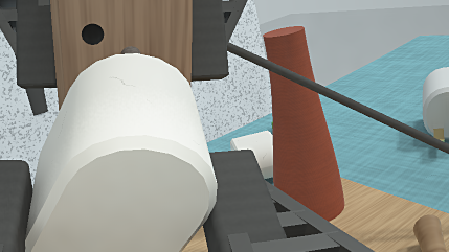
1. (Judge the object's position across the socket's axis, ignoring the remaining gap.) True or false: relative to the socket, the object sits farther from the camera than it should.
True
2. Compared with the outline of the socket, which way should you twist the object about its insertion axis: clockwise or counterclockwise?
Twist it counterclockwise.
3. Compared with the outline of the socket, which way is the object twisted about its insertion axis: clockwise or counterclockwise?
It's twisted clockwise.
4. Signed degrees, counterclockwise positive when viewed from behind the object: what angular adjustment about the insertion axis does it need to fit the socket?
+25
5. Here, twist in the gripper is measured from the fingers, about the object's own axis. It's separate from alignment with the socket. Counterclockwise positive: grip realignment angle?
+25°
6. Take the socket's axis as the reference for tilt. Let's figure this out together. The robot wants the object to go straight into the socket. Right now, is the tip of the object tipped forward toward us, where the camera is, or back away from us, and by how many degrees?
Forward toward us, 7 degrees.
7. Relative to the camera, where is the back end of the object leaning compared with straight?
Away from the camera
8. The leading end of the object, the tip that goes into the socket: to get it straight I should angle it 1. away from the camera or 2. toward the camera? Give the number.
1
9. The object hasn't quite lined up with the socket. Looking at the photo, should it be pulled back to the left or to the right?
It should be pulled back to the left.
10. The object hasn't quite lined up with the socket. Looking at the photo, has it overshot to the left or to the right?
It has overshot to the right.
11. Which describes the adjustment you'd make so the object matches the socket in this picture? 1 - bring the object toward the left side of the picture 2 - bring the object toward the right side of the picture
1
